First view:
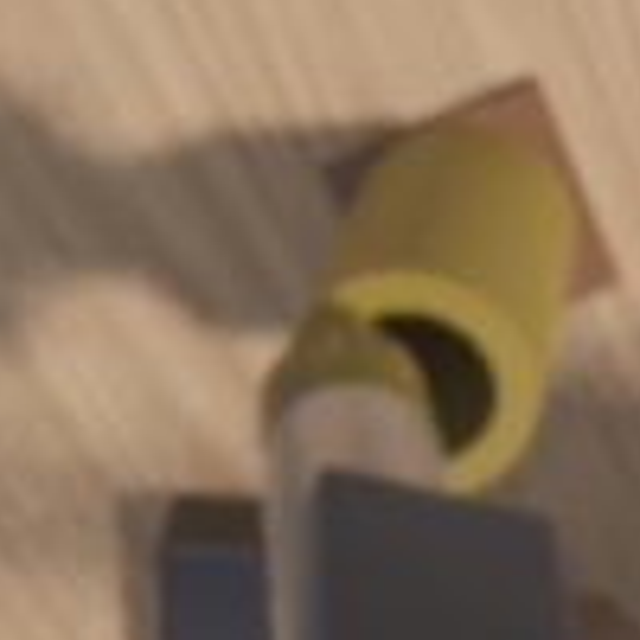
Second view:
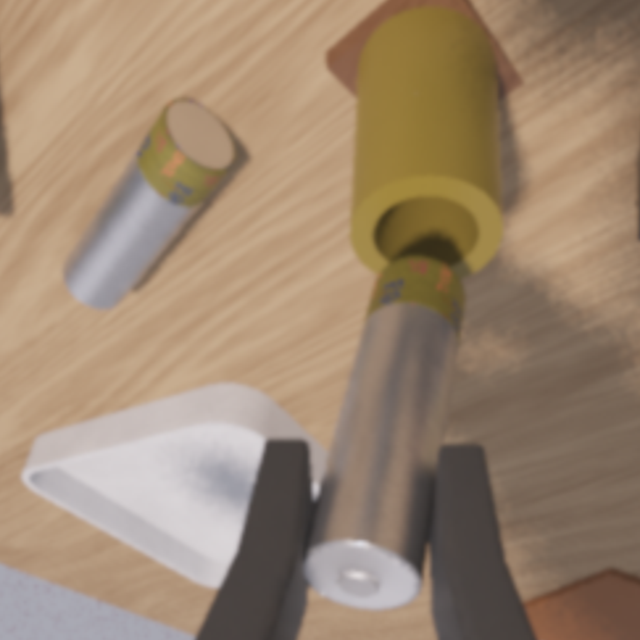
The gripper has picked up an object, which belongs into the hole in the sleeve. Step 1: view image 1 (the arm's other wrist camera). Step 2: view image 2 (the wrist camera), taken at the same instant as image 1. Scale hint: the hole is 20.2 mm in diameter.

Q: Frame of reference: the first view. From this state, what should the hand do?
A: Tilt the object's rear end 14 deg left and 9 deg away from the camera, pivoting on its tip. Move the object 6.6 mm right and 0.7 mm away from the camera. Then guide it straight in.

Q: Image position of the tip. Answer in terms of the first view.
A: (341, 403)

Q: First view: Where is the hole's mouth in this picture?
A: (410, 389)

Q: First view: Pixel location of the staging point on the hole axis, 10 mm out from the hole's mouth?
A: (394, 435)

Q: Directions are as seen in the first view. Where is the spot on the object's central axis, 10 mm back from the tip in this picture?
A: (348, 447)

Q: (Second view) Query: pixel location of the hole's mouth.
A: (425, 236)

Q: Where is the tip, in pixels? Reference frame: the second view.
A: (419, 296)

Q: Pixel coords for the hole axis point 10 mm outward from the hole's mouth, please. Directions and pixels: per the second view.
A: (425, 279)

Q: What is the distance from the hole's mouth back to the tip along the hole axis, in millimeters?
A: 8.7 mm

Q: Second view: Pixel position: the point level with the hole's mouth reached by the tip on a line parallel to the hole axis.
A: (419, 260)

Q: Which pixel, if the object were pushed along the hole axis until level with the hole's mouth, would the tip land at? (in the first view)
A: (357, 364)
